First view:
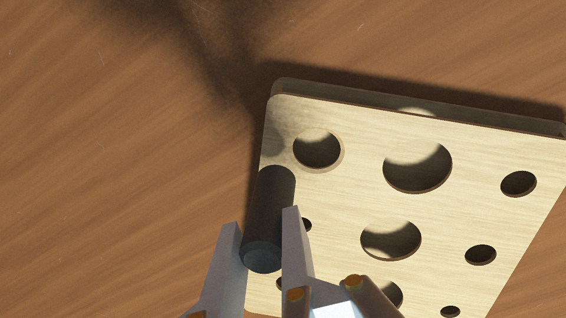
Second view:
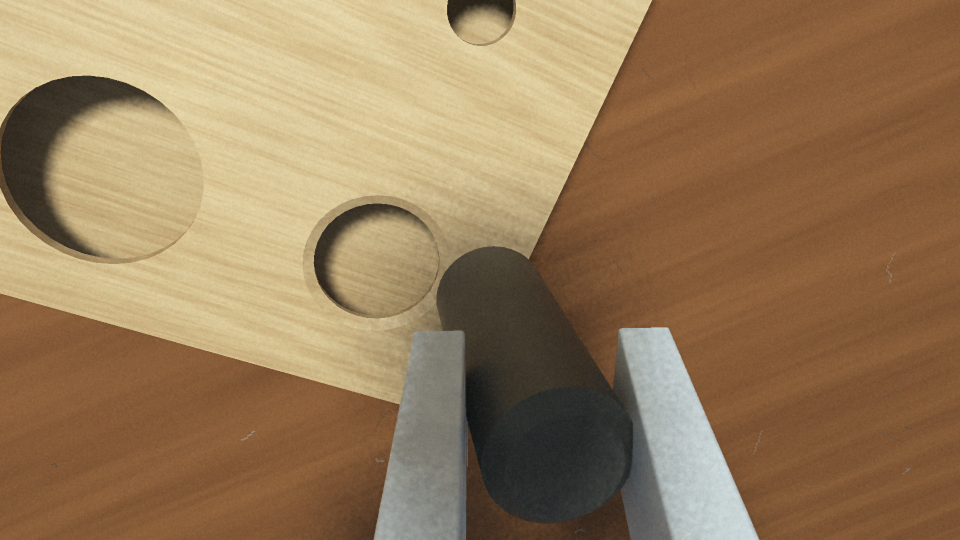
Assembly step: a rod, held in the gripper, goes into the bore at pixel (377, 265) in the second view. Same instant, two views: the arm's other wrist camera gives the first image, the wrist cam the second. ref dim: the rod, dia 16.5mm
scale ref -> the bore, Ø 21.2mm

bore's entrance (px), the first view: [316, 150]
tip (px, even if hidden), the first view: [276, 177]
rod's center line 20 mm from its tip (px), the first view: [270, 209]
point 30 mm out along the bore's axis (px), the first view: [312, 193]
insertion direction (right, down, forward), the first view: [0.11, -0.56, 0.82]
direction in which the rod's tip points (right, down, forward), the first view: [0.10, -0.59, 0.80]
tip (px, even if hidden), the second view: [488, 292]
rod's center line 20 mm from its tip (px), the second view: [513, 351]
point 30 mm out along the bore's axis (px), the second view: [384, 353]
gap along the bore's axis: 14 mm
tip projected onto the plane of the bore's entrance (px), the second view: [474, 256]
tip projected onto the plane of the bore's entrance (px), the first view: [280, 158]
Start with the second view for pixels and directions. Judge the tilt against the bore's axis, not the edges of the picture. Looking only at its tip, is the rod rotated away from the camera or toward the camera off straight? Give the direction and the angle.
Away from the camera, 2°
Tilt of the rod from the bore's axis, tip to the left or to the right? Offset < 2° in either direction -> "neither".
neither
